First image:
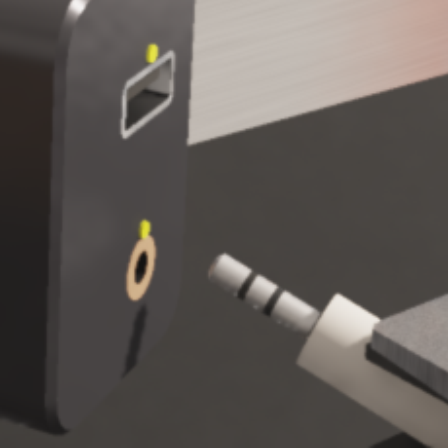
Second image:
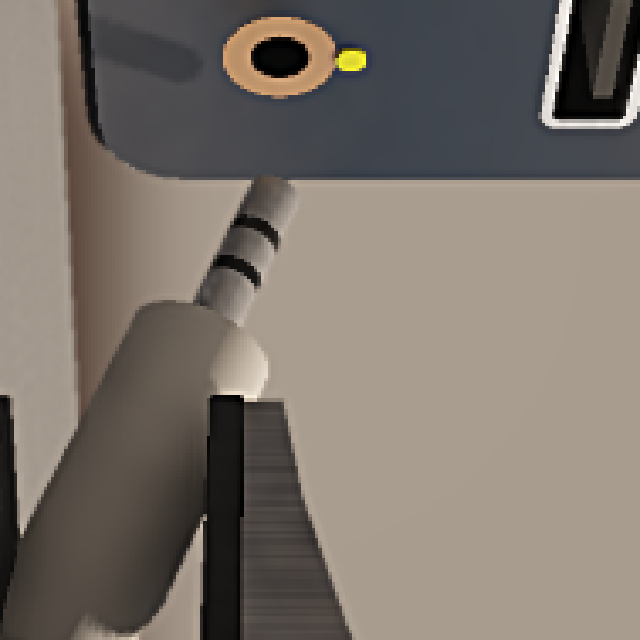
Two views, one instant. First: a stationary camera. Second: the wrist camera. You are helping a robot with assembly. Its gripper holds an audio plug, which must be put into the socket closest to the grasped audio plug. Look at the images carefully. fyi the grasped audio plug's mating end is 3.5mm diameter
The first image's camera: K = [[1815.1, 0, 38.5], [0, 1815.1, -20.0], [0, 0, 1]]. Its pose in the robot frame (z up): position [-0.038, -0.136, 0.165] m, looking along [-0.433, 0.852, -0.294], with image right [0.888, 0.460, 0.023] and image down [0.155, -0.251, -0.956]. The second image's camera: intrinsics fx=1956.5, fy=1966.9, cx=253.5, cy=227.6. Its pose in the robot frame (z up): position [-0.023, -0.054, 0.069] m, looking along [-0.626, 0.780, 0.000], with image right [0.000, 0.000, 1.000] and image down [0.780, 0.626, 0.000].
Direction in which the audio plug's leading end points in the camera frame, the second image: [0.36, -0.74, 0.57]
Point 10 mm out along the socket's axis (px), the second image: [281, 170]
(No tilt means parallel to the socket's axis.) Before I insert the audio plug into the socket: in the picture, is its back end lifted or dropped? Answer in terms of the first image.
Dropped
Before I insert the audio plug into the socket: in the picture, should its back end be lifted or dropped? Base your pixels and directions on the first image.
Lifted
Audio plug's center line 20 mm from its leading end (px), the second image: [163, 423]
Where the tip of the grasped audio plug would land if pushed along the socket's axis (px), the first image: [158, 251]
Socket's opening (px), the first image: [140, 267]
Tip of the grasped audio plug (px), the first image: [213, 264]
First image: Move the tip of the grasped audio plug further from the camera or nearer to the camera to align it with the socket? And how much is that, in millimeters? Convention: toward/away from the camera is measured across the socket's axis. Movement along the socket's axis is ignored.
4.7 mm nearer
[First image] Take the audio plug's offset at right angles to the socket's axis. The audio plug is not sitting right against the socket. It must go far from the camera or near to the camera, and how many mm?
Near to the camera, by 4.7 mm.
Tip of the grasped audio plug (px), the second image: [277, 187]
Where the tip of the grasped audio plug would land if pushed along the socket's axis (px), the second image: [276, 109]
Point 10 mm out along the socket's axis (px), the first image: [220, 287]
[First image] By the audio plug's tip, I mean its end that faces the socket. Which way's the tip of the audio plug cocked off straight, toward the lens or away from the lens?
Toward
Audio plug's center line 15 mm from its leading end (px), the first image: [324, 333]
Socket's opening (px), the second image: [279, 57]
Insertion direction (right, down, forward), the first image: [-0.89, -0.15, 0.43]
